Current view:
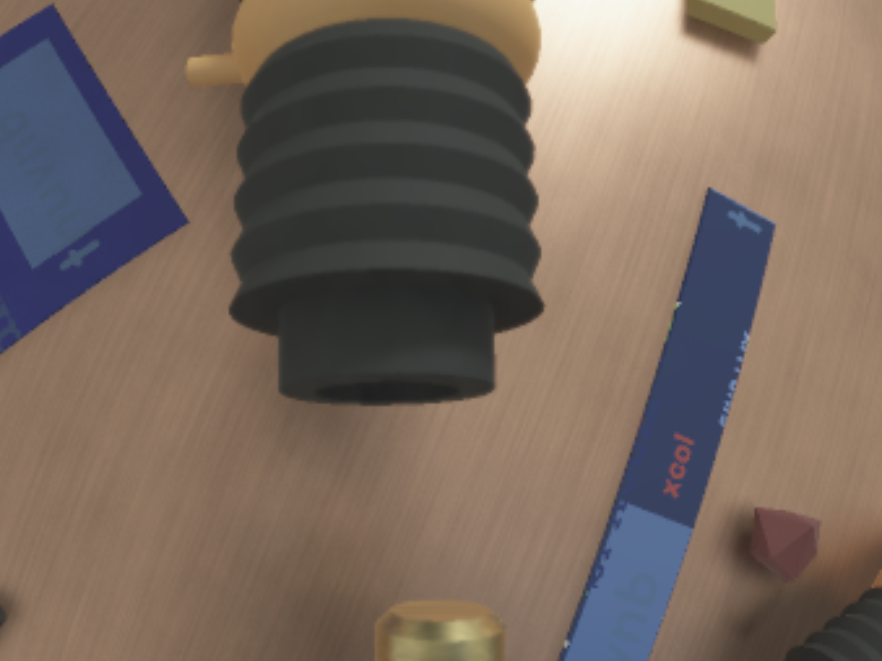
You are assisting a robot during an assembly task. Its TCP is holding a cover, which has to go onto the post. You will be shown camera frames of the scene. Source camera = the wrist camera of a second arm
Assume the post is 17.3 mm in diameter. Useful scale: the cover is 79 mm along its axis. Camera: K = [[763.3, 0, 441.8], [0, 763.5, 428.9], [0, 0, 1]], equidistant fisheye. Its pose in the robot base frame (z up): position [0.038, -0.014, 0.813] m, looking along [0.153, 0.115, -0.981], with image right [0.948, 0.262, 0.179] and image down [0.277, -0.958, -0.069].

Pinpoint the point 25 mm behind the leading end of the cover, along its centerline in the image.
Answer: [386, 208]
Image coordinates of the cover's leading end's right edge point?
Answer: [495, 390]
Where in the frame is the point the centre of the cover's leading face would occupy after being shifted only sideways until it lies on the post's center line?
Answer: [443, 394]
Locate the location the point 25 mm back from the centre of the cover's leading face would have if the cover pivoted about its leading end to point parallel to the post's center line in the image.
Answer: [391, 203]
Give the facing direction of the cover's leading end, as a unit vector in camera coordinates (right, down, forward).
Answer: [0.02, 1.00, -0.09]
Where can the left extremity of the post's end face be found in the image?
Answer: [390, 609]
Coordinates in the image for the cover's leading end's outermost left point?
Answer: [280, 395]
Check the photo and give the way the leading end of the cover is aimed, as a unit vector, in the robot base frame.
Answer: [0.28, -0.96, 0.02]
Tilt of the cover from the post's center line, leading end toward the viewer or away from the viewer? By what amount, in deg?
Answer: 4 degrees toward
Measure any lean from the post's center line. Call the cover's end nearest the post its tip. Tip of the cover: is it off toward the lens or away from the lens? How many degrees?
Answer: Toward the lens, 4°
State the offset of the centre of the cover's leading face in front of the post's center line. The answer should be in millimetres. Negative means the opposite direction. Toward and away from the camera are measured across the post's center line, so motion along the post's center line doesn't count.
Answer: 2
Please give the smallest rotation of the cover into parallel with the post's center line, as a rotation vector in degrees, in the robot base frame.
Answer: [4, 1, -1]
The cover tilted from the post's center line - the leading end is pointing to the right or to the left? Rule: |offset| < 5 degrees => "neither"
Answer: neither
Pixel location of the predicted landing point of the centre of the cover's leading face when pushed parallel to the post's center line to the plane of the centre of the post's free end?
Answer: [384, 612]
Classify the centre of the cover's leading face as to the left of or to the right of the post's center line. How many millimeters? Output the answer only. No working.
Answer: 7 mm left
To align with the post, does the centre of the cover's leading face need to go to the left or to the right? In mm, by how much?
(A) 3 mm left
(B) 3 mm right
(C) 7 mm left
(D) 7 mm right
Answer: D
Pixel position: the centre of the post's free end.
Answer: [440, 609]
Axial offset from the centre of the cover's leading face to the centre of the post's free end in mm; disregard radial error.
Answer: 28 mm
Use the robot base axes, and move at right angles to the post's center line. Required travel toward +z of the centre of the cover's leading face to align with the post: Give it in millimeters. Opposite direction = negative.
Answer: -1
